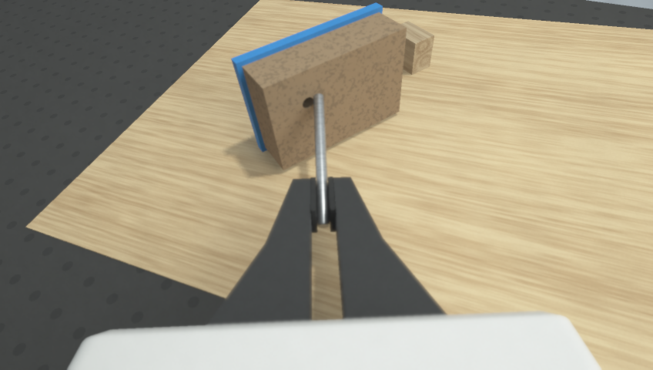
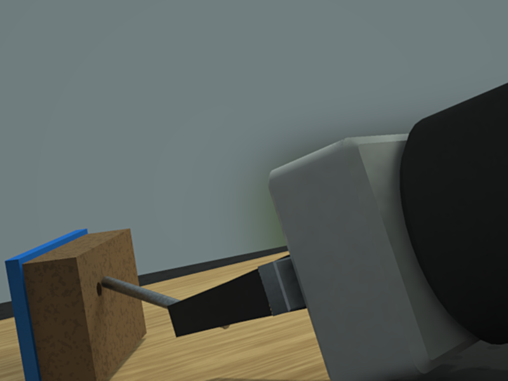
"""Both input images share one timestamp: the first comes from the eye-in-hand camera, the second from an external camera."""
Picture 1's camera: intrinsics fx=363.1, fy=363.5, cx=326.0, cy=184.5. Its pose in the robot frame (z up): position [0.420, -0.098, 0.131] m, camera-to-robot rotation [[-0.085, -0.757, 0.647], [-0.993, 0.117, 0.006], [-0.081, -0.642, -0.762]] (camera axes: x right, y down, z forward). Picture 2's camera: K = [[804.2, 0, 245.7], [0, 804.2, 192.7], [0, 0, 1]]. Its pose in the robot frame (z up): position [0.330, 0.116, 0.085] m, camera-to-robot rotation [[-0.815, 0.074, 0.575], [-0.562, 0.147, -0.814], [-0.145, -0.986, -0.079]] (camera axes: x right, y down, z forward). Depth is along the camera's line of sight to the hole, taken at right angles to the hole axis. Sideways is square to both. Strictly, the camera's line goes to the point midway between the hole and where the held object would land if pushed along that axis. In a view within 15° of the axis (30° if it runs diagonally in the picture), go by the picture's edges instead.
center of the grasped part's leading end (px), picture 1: (318, 96)
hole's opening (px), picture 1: (308, 103)
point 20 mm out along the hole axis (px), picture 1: (333, 127)
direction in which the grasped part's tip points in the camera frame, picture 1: [-0.04, -0.89, 0.45]
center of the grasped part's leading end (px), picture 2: (105, 281)
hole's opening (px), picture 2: (99, 289)
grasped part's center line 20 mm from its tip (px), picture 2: (142, 294)
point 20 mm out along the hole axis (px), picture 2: (150, 283)
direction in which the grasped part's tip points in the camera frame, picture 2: [-0.79, -0.17, 0.59]
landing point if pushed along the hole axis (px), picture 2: (102, 281)
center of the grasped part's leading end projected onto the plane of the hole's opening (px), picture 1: (317, 95)
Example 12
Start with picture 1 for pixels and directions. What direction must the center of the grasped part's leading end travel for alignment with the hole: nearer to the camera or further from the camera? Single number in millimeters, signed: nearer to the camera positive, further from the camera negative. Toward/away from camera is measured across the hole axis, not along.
0.8
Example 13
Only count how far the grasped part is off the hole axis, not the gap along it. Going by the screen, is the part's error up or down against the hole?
The error is up on the screen.
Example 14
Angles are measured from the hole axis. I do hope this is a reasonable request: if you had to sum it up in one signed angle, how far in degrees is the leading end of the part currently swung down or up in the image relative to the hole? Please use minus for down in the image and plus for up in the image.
+34°
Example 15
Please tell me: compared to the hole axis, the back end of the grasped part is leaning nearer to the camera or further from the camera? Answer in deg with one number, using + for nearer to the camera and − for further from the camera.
4
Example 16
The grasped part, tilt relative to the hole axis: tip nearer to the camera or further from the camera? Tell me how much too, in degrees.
4 deg further
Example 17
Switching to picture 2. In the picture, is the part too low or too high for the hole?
It's too high in the picture.
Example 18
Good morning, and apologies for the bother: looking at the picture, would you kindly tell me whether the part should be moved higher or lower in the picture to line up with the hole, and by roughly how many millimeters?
Lower, by 2.8 mm
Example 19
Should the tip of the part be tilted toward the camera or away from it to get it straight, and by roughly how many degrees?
Toward the camera, 29°
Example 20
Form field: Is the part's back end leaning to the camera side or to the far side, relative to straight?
The back end leans 29° to the camera side.
